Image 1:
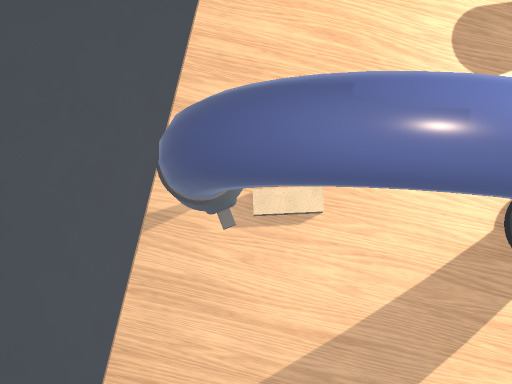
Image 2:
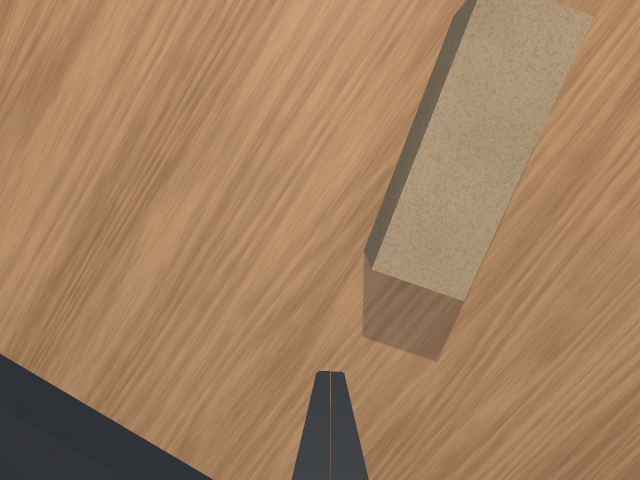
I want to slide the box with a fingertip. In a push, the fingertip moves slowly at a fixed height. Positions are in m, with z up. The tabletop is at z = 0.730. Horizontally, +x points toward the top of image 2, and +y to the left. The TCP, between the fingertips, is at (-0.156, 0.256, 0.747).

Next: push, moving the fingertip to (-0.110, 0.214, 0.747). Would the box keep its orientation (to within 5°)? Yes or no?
No

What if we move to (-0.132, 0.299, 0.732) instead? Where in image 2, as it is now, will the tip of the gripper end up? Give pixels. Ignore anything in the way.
(204, 286)

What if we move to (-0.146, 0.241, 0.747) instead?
(377, 350)

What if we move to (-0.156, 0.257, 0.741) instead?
(327, 366)

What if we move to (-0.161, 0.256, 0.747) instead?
(330, 392)
